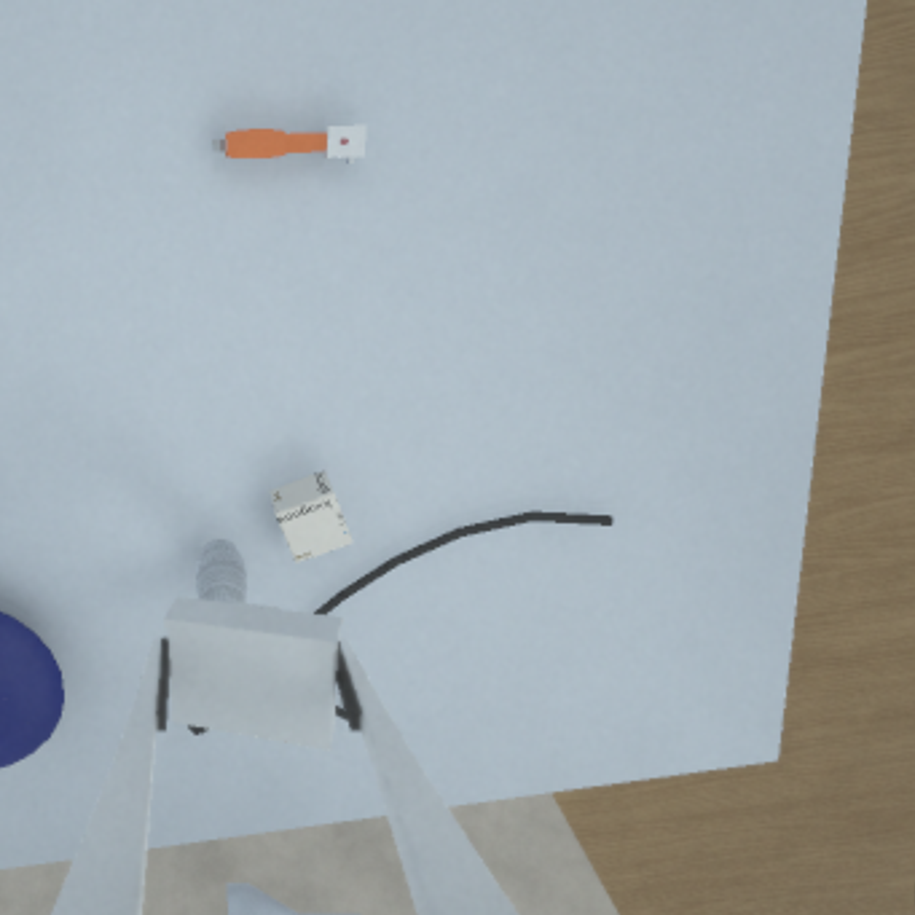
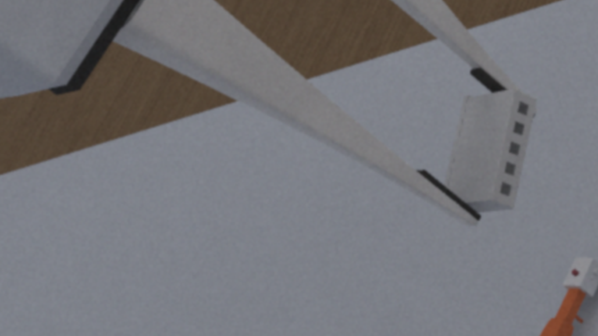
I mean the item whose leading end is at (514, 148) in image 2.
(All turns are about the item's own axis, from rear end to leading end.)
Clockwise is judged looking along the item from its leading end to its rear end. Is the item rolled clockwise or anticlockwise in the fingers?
anticlockwise
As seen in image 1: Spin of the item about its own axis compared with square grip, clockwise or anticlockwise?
clockwise
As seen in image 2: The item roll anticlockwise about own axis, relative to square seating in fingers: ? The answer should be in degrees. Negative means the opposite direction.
+16
